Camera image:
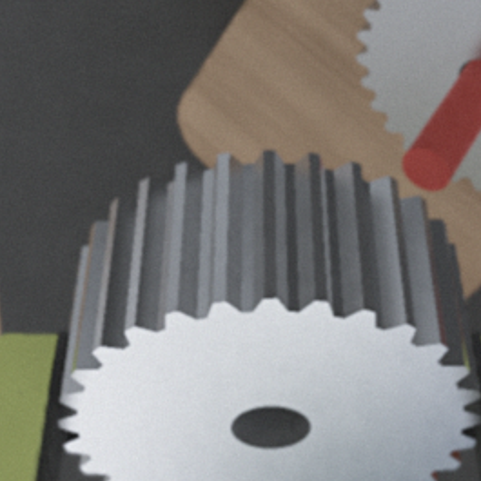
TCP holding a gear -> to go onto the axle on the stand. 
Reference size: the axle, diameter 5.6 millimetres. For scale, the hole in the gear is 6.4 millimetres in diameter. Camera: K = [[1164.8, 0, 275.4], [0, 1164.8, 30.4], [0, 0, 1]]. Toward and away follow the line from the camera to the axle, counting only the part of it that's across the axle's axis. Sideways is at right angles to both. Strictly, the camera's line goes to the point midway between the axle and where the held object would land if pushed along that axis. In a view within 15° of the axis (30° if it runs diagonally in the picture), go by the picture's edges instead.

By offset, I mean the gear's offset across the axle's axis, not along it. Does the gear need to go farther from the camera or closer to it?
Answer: Farther from the camera, by 4.4 mm.
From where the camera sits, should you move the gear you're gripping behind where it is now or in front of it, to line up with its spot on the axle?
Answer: Behind
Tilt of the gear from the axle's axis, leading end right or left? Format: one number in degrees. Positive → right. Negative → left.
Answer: -29
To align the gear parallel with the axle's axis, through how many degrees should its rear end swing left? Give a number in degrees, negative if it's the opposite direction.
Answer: 29
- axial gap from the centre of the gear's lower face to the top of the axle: 0.0280 m
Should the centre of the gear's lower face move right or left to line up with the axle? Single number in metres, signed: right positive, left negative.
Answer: 0.0063
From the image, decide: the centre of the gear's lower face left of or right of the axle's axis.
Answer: left
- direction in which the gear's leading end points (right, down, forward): [-0.01, -0.65, 0.76]
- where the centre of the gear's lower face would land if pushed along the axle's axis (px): [394, 111]
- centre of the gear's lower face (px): [269, 280]
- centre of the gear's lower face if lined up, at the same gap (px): [309, 347]
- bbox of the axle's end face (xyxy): [401, 148, 450, 191]
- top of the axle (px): [425, 170]
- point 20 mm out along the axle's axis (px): [347, 290]
